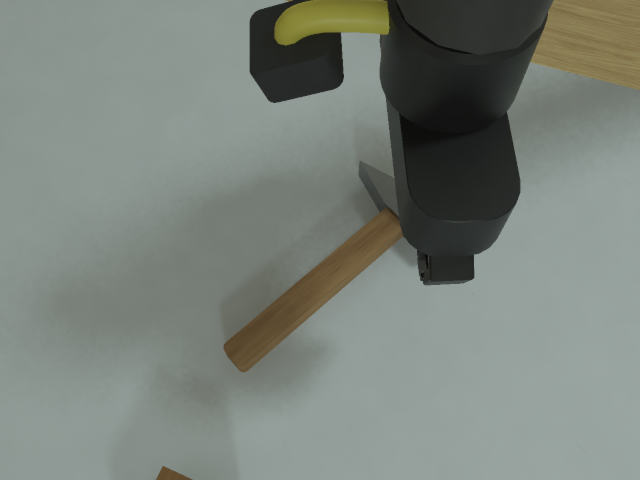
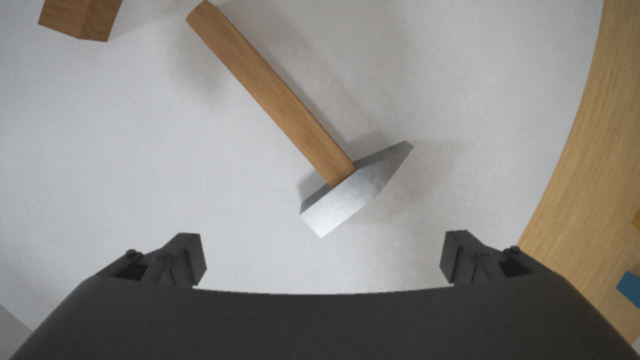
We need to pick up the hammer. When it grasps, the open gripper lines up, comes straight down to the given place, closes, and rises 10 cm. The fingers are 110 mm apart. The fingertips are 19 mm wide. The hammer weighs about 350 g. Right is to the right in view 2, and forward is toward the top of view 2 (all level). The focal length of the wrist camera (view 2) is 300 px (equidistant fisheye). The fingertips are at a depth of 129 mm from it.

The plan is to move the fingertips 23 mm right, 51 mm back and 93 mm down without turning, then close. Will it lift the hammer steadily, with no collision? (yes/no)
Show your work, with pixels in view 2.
Open fingertips: (282, 247) and (418, 244)
Their height above the table: 9 mm
Way in: clear.
Between the pads: nothing. They close 6 mm to the side of it.
Answer: no
